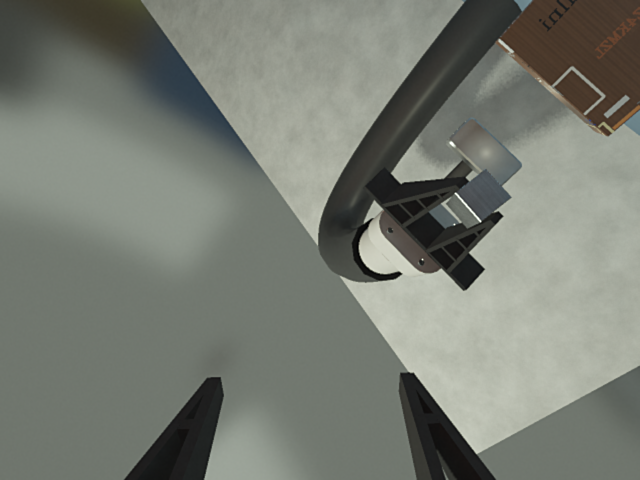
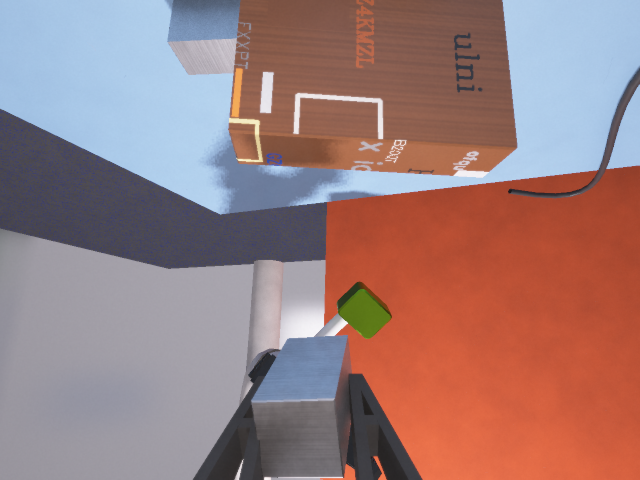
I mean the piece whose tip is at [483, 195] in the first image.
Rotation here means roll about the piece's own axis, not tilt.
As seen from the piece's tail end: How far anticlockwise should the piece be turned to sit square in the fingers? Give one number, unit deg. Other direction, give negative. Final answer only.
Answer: -5
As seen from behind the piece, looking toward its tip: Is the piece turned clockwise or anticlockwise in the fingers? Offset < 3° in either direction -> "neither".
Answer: anticlockwise
